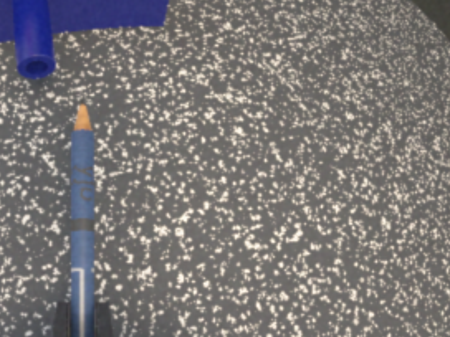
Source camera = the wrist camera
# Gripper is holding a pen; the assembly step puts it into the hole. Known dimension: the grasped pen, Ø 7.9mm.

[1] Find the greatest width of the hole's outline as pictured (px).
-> 23
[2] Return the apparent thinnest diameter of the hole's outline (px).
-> 14
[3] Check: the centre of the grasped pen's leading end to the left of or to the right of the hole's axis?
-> right
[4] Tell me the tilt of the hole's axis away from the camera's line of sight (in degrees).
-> 49.1
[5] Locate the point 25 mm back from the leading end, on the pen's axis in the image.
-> [82, 160]
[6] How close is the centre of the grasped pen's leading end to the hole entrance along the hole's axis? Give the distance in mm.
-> 18 mm
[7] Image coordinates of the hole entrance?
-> [36, 67]
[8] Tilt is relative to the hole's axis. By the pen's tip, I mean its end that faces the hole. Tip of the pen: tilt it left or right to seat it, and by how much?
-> Left by 7.3°
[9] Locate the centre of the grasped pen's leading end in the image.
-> [82, 97]
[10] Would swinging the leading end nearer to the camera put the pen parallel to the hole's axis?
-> no
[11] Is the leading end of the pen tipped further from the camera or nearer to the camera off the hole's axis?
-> nearer
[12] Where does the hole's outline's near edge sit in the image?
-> [35, 60]
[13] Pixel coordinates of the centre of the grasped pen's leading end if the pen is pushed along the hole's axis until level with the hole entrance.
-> [76, 63]
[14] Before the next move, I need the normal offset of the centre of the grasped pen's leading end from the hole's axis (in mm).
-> 15
